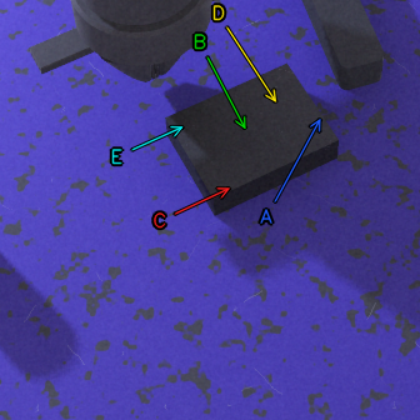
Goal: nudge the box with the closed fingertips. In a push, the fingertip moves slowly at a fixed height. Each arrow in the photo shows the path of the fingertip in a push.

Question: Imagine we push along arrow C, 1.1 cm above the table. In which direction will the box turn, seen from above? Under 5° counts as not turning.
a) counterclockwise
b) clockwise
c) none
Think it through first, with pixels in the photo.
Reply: The push goes from [175, 213] to [228, 188].
In the photo, it goes mostly right.
The center of mass is at [251, 137].
The push's line passes below the center of mass.
Pushing right, below the center of mass, turns it counterclockwise.
Answer: a
